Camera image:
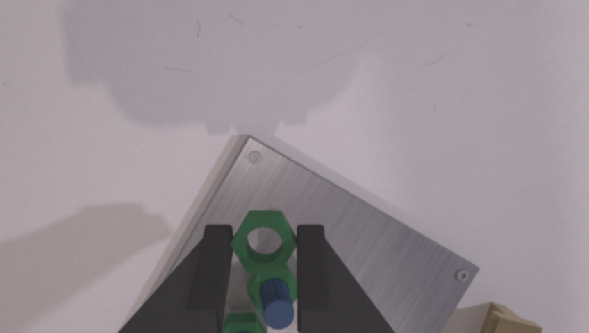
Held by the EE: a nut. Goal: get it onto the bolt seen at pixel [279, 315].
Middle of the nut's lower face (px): (265, 236)
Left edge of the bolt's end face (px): (263, 319)
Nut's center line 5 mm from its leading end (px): (264, 241)
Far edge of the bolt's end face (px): (282, 329)
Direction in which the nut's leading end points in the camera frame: [0.00, -0.14, 0.99]
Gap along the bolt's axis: 3.8 mm
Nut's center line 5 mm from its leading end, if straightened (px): (266, 241)
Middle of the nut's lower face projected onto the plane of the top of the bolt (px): (264, 233)

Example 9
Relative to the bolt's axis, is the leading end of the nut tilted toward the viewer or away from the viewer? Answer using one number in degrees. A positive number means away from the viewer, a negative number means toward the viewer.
+2

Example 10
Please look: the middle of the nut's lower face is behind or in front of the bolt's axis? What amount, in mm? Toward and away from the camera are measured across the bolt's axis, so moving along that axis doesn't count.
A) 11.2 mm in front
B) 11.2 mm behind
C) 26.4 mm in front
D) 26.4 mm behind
C

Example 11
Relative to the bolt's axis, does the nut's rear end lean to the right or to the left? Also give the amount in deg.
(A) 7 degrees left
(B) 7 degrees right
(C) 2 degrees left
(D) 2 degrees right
A

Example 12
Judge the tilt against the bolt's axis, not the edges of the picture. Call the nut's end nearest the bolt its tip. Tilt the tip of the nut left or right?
Left
